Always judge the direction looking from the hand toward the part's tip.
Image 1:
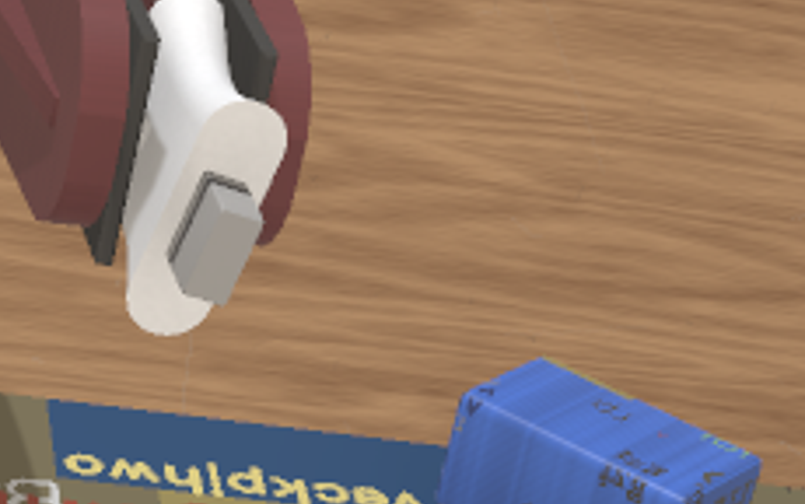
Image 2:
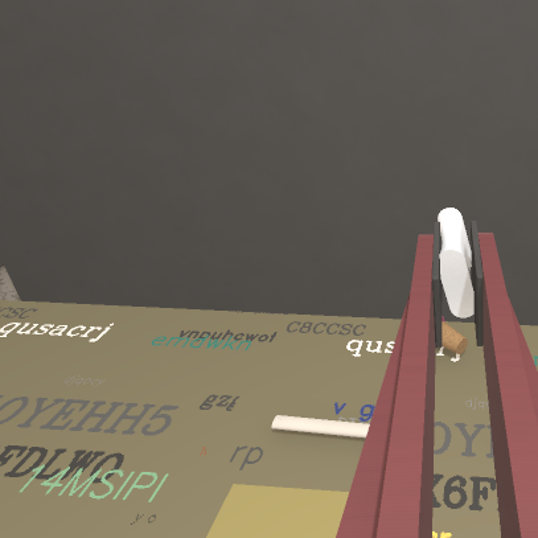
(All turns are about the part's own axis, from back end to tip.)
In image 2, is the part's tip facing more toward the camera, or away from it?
Away
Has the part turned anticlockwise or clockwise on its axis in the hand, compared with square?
Anticlockwise
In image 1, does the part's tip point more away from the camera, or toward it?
Toward
